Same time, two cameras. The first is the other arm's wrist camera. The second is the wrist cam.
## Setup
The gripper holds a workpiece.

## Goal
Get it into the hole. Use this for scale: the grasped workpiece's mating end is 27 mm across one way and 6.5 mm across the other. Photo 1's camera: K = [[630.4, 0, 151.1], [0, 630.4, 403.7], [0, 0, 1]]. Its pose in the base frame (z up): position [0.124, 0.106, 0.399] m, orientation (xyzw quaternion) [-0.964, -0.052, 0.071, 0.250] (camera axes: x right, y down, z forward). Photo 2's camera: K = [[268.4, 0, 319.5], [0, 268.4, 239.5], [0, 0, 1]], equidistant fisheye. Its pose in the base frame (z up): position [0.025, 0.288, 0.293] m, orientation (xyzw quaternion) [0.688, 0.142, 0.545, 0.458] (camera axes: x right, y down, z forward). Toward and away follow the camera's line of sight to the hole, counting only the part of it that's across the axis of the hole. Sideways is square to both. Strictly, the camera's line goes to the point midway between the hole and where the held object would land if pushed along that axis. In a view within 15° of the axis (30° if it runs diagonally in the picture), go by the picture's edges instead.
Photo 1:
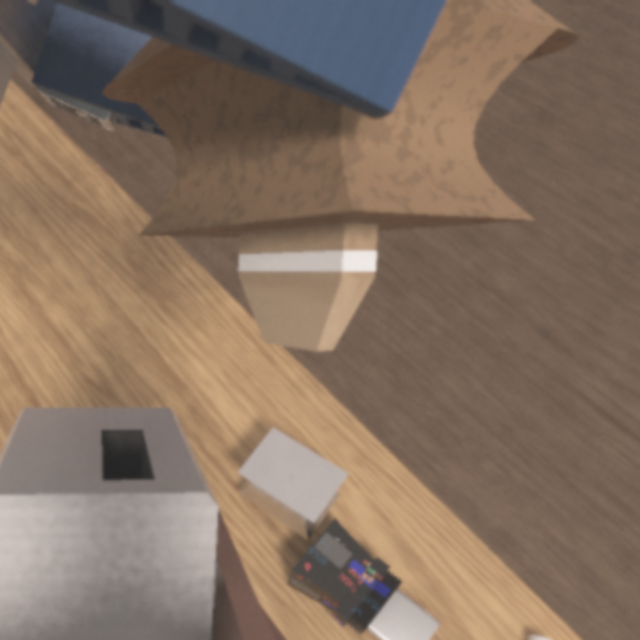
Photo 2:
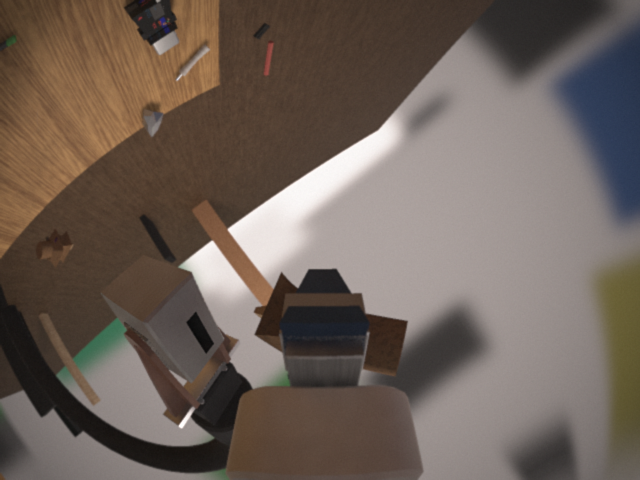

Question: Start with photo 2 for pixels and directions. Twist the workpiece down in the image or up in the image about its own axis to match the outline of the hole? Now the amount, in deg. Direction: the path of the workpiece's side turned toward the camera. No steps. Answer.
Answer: 22° up
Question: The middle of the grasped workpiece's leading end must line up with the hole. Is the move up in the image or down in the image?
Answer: down
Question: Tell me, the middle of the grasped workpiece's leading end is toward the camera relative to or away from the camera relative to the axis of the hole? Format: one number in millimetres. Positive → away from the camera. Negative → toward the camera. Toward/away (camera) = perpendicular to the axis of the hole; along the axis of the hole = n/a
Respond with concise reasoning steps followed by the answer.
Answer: Photo 2: tip at (259, 314), hole at (201, 333)
Photo 1: tip at (296, 346), hole at (125, 451)
Let g be the gap along the axis, d the offset away from photo 2's camera, and s the offset downward in photo 2
s ≈ -22.9 mm
In photo 2 it looks 26.6 mm out along the axis: 0.78 g + 0.62 d + 0.06 s = 26.6
In photo 1 it looks 18.5 mm out along the axis: 0.95 g - 0.27 d - 0.17 s = 18.5
Solving: g = 20.8 mm, d = 19.0 mm
So: 19.0
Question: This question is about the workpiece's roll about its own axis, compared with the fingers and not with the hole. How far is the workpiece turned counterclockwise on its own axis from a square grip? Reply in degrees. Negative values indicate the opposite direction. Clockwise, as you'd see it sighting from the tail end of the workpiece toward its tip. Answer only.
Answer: 28
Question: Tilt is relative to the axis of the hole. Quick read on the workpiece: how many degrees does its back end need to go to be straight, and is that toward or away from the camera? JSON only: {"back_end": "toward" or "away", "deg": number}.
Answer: {"back_end": "away", "deg": 3}
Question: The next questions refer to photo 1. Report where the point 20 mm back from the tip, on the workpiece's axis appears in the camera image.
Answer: (302, 226)
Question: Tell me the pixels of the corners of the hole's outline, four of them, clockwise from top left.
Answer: (101, 429), (142, 429), (155, 480), (102, 480)
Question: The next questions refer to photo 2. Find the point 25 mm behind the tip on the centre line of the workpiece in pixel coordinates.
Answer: (298, 325)
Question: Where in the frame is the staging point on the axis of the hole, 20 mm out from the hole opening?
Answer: (228, 346)
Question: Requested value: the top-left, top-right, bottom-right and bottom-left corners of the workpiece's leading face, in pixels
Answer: (255, 306), (265, 315), (263, 320), (253, 312)
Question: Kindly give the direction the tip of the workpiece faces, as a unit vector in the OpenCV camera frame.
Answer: [-0.92, -0.12, 0.38]
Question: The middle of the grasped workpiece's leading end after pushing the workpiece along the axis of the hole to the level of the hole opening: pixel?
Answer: (232, 305)
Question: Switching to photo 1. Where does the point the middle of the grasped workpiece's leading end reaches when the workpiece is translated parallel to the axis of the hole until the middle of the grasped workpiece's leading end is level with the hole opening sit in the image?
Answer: (287, 459)
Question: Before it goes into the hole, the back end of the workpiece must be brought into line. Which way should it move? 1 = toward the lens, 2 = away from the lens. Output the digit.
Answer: 1
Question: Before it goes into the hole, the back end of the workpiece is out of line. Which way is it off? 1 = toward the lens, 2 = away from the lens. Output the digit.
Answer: 2
